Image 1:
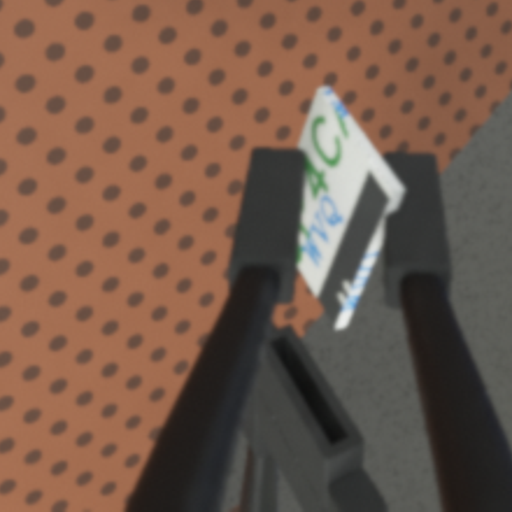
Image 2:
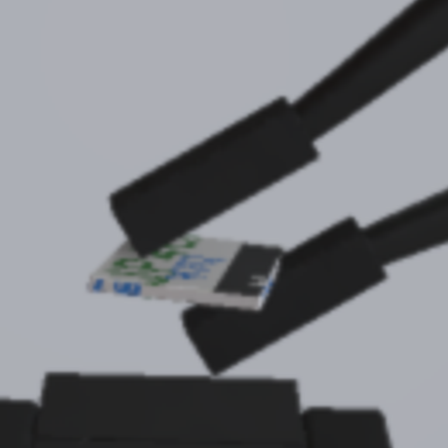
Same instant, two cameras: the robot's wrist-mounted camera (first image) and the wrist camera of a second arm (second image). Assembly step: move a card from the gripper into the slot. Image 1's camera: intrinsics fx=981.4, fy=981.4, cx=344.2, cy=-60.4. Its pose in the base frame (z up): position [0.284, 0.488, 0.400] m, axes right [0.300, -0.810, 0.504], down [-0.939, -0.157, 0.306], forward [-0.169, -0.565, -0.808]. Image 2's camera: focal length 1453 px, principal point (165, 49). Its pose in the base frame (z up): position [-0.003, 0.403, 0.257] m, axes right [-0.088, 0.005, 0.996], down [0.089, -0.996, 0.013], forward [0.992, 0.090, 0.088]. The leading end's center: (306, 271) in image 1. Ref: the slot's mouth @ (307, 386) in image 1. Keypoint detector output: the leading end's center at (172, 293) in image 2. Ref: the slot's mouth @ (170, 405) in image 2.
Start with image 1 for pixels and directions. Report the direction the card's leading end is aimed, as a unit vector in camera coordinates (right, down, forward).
[-0.28, 0.83, 0.47]
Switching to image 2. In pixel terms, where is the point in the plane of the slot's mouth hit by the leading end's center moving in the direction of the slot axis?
(170, 404)
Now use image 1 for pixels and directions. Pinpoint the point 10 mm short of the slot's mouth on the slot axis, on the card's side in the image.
(307, 349)
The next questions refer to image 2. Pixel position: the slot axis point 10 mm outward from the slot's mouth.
(171, 363)
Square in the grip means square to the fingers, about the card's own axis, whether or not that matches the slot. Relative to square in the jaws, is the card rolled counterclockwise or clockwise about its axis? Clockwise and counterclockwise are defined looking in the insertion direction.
counterclockwise
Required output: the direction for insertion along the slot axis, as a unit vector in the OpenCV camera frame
[-0.02, 0.29, -0.96]
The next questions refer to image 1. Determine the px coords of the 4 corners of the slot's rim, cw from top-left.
(268, 341), (285, 334), (349, 436), (331, 445)
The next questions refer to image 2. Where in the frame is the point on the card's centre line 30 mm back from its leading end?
(207, 246)
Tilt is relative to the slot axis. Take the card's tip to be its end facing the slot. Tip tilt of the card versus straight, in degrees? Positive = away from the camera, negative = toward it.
-12°
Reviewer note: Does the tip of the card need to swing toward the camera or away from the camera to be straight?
The tip needs to swing 12° away from the camera.
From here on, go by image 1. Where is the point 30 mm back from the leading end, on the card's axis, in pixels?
(356, 145)
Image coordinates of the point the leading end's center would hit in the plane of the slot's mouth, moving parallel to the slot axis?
(306, 387)
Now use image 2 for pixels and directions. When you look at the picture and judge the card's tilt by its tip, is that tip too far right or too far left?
The tip is too far left.
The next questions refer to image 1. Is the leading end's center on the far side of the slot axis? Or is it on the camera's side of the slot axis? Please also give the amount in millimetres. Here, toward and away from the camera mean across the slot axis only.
0.0 mm
